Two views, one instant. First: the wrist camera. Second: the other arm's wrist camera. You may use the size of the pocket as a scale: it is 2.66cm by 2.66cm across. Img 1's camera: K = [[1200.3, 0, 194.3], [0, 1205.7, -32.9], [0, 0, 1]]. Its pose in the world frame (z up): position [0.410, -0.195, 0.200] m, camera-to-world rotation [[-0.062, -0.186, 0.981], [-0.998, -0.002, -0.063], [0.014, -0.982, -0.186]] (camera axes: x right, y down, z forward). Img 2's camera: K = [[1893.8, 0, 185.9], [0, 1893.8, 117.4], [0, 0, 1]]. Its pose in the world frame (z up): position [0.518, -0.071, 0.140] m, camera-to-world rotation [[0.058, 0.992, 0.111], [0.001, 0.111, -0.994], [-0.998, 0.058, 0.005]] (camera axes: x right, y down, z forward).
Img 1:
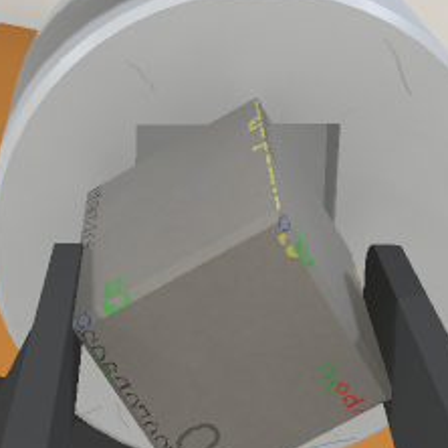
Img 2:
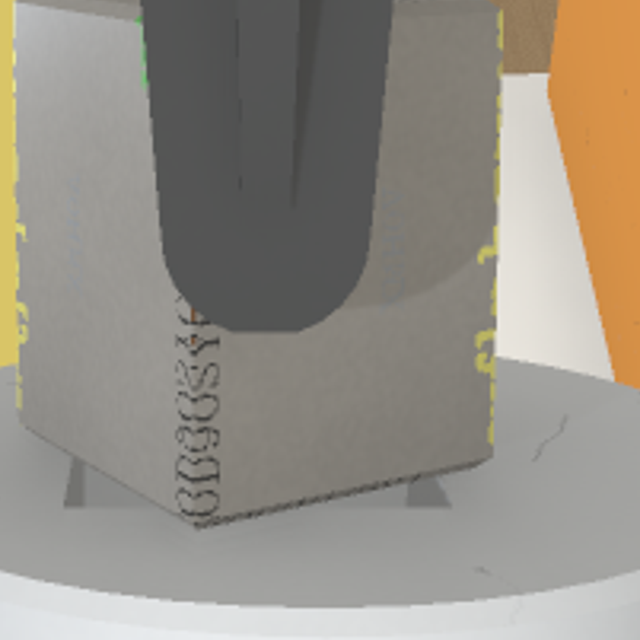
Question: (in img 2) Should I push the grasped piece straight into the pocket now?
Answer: Not yet. Swing the grasped piece's back end 2° farther from the camera, pivoting on its leading end. Roll it 32° clockwise, as seen from its back end. Move the grasped piece 2.1 mm farther from the camera. Then guide it straight in.
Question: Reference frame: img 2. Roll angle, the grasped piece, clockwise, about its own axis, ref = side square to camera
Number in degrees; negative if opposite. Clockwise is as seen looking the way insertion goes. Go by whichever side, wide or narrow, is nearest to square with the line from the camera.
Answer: -33
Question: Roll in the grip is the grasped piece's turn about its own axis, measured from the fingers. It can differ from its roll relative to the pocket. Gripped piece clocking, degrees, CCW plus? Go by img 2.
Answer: +32°
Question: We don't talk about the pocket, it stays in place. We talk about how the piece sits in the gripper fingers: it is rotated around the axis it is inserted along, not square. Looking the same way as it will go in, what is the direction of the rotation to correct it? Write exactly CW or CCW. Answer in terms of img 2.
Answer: CW
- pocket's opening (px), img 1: (235, 218)
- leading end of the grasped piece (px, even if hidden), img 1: (220, 219)
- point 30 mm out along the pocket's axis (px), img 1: (261, 342)
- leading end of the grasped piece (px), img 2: (248, 451)
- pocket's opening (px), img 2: (251, 452)
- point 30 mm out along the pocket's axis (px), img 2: (252, 54)
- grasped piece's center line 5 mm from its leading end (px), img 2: (248, 385)
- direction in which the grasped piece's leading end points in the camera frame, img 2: [0.00, 0.99, 0.15]
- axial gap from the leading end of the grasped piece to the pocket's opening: 0.7 mm
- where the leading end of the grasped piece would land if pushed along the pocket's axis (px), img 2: (248, 460)
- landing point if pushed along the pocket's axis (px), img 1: (219, 217)
